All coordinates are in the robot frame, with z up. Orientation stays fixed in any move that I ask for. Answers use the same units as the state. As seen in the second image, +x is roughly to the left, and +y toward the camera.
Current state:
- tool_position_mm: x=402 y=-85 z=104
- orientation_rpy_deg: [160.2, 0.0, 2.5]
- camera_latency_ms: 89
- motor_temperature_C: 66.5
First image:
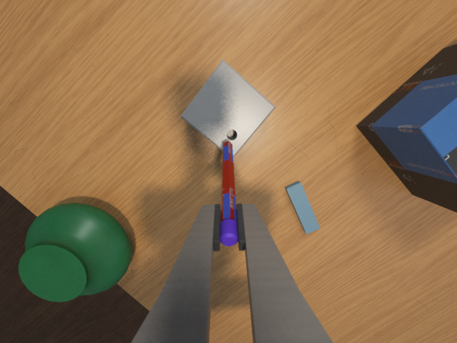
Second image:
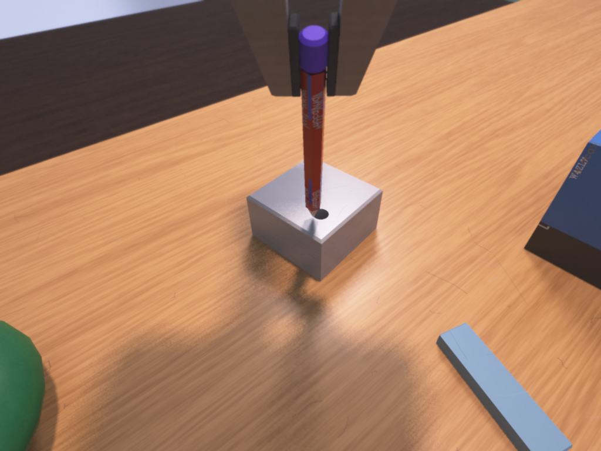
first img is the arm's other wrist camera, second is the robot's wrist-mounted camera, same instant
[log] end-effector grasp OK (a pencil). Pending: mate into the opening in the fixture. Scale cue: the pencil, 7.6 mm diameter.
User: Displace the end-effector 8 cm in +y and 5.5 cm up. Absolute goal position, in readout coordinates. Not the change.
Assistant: x=402 y=-5 z=159

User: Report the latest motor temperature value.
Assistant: 66.5 C

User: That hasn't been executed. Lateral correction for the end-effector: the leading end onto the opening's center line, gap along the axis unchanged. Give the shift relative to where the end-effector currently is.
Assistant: x=-4 y=-3 z=0
